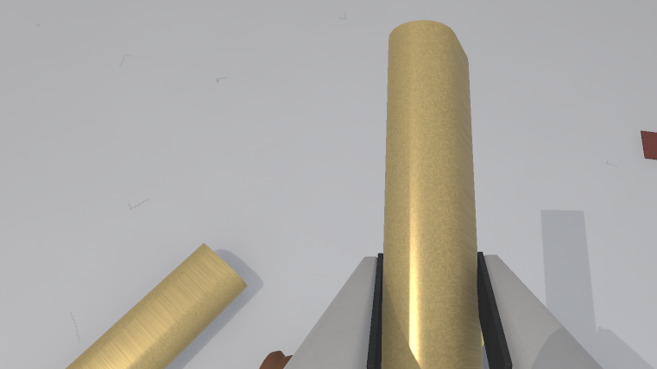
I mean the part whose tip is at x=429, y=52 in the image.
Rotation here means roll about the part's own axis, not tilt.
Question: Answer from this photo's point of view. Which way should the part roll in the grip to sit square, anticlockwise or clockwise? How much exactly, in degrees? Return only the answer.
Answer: clockwise, 20°
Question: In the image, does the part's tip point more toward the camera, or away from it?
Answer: away
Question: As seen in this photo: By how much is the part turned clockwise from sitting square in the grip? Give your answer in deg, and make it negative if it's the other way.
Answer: -20
